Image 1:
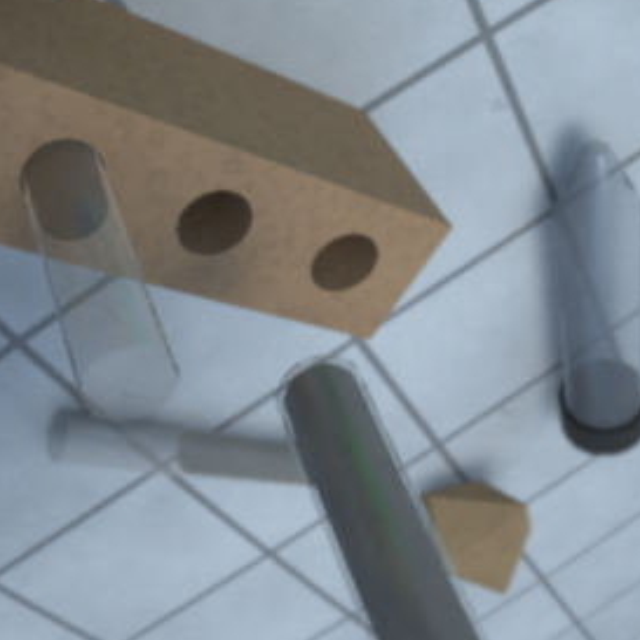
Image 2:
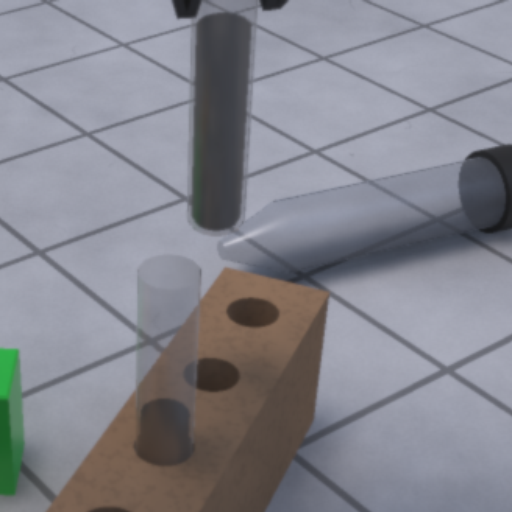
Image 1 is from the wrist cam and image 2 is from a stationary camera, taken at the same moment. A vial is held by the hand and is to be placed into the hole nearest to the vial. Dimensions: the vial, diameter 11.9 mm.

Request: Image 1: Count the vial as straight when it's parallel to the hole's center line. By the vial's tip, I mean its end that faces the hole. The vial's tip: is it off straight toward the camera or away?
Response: Away, by 3°.

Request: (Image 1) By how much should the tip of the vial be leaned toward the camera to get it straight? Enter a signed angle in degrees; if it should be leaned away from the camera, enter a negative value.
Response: 3°

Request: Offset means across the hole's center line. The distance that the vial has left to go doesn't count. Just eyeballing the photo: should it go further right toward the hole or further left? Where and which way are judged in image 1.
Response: It should go further left.

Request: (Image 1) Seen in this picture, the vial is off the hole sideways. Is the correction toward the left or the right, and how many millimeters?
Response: Toward the left, 2.6 mm
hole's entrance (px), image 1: (214,223)
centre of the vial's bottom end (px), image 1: (317,385)
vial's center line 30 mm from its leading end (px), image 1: (393,562)
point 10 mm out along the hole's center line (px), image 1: (233,262)
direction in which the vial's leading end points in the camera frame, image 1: [-0.39, -0.60, 0.70]
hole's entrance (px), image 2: (211,374)
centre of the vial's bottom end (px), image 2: (215,220)
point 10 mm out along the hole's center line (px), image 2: (213,338)
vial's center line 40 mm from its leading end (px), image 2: (223,43)
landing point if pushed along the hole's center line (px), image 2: (207,367)
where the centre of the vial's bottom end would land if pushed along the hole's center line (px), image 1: (230,218)
